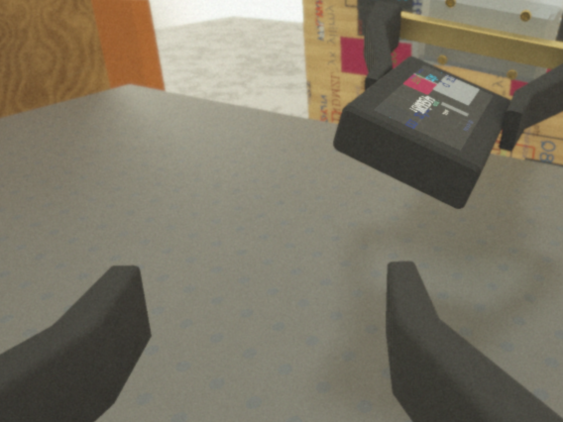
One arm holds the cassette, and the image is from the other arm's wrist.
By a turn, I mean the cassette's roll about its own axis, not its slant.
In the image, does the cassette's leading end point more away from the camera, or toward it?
toward
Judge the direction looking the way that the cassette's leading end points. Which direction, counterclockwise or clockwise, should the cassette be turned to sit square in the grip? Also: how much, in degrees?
clockwise, 11.5°
